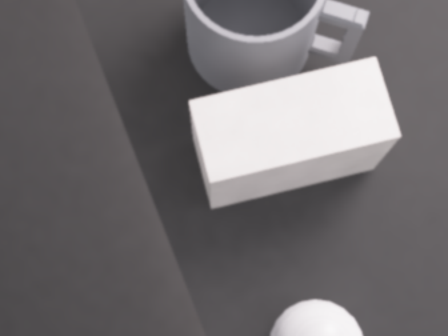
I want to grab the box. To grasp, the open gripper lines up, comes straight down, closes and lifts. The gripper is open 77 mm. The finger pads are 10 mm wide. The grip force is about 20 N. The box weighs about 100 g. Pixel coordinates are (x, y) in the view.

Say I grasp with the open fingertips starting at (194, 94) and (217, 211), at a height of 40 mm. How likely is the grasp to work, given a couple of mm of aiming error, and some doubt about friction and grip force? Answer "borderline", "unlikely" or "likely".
likely
